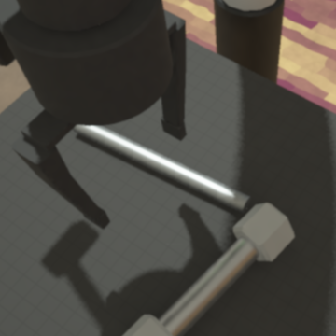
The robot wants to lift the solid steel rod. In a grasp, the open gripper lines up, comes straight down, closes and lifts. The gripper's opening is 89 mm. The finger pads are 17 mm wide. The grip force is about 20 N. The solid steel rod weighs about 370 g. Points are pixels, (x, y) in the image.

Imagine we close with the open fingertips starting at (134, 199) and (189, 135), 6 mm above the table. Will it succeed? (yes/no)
yes
